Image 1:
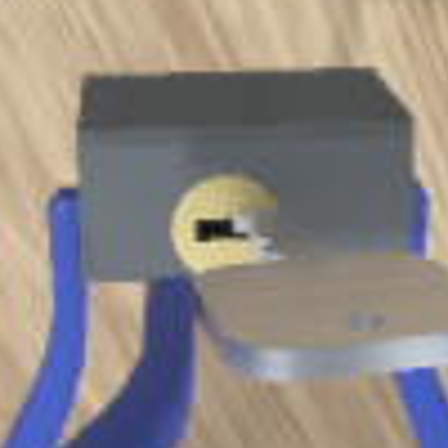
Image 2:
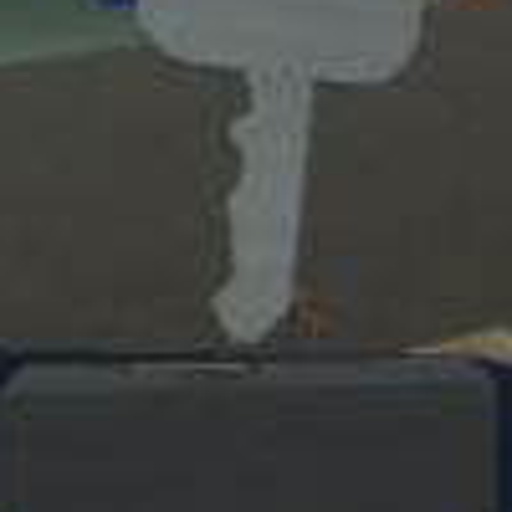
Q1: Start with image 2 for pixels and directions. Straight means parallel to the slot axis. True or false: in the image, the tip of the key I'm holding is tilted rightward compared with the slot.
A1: False
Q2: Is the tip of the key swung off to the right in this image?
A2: No.
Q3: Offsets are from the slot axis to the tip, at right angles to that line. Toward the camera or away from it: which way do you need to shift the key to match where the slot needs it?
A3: Toward
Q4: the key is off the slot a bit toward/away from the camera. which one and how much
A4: away, 2.7 mm
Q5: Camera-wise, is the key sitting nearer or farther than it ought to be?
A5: farther
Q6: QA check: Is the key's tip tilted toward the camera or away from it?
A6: The tip is tilted 3° toward the camera.
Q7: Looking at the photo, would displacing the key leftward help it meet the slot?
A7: Yes
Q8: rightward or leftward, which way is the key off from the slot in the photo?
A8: rightward
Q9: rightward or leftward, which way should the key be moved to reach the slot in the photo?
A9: leftward
